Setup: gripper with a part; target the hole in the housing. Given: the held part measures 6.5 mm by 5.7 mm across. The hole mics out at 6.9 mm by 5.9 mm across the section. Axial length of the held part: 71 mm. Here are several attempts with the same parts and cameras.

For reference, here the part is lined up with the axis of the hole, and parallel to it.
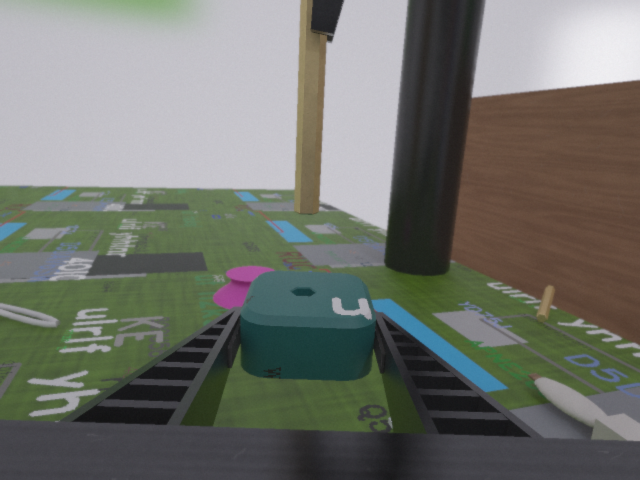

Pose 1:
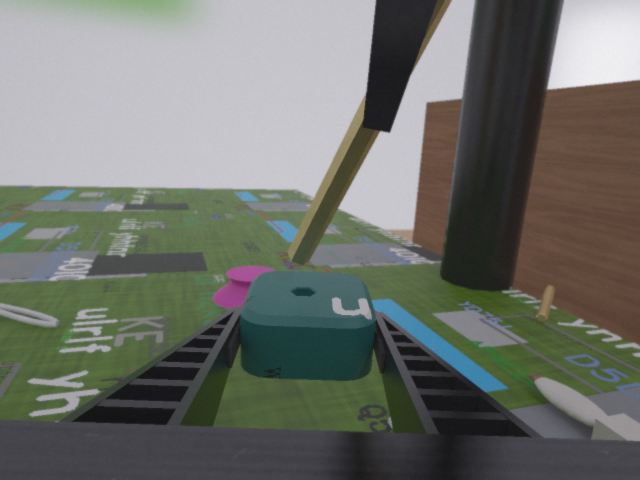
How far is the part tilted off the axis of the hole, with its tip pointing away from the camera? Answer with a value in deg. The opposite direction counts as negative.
26
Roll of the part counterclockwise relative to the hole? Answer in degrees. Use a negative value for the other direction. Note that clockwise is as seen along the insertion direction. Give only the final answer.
-2
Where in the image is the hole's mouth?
(303, 291)
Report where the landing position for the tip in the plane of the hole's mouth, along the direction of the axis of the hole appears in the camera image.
(296, 288)

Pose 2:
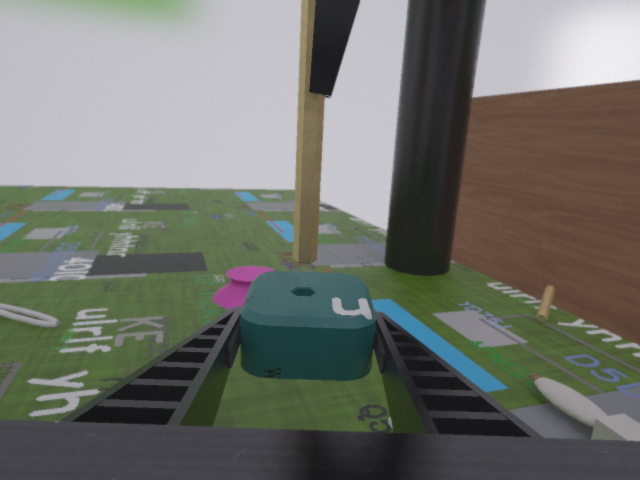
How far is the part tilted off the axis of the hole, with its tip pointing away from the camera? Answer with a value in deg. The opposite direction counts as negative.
0
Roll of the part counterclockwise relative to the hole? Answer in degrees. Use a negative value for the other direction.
0
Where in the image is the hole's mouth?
(303, 291)
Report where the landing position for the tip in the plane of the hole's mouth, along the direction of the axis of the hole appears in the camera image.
(303, 291)
